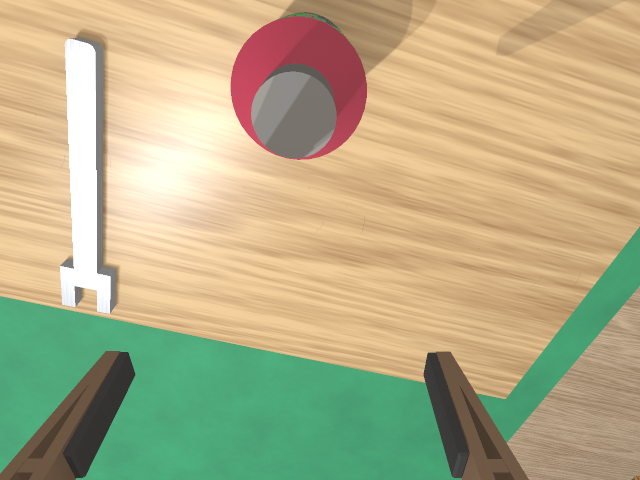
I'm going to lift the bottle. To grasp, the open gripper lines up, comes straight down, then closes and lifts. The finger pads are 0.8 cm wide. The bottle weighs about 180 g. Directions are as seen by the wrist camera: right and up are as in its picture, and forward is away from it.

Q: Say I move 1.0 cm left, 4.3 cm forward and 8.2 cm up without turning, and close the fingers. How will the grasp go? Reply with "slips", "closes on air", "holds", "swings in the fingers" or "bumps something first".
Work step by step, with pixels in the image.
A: Open fingertips: [159, 99] and [365, 100]
Their height above the table: 11.2 cm
Way in: clear.
The fingers overlap it by 1.8 cm from their tips.
Width at the pads: 2.9 cm
Once gripped, the pads press on it head-on.
Weight: about 180 g
Center of mass: [302, 79], 0.2 cm horizontally from the middle of where it's gripped
The pads can hold that.
Answer: holds
